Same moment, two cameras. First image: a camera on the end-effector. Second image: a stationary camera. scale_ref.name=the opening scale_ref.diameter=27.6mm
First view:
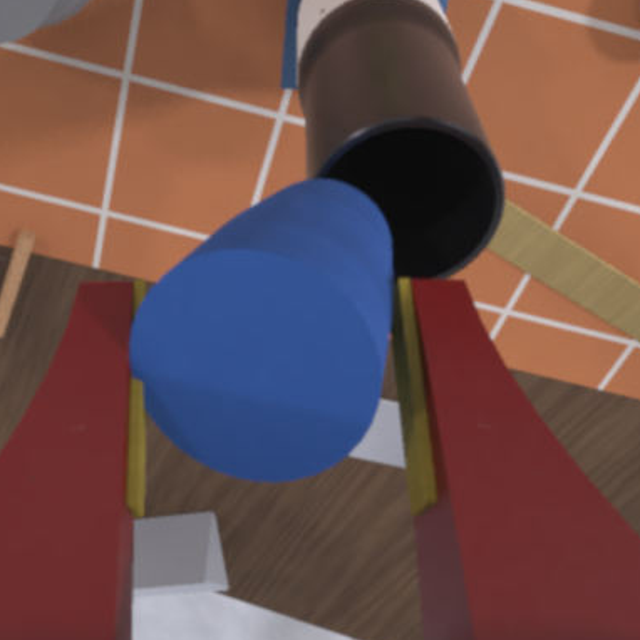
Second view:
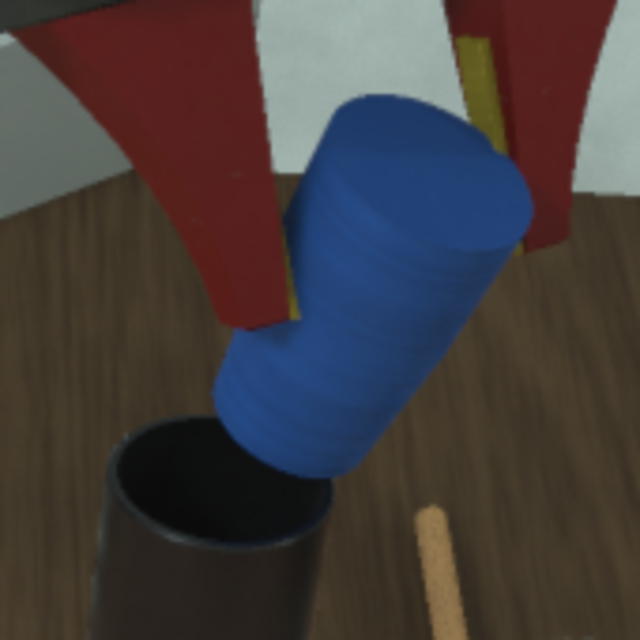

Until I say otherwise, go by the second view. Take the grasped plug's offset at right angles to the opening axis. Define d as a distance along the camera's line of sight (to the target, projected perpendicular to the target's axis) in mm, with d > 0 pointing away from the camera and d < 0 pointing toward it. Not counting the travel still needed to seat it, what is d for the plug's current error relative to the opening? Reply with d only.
11.2

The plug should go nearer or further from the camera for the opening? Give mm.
Nearer, 11.2 mm.

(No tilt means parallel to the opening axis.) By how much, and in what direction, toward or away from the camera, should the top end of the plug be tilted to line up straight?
4° away from the camera
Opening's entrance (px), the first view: [403, 211]
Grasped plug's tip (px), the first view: [319, 248]
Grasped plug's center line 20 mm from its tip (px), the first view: [294, 294]
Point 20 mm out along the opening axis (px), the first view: [418, 283]
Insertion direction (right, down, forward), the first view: [0.09, -0.62, 0.78]
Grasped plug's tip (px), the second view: [290, 417]
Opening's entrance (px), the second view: [221, 479]
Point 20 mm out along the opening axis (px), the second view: [239, 352]
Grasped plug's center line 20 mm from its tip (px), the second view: [351, 308]
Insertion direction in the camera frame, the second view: [-0.10, 0.73, 0.68]
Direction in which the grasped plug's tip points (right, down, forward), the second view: [-0.37, 0.61, 0.70]
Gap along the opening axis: 3.5 mm
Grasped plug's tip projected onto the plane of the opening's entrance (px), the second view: [286, 438]
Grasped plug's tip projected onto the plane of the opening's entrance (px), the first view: [319, 237]
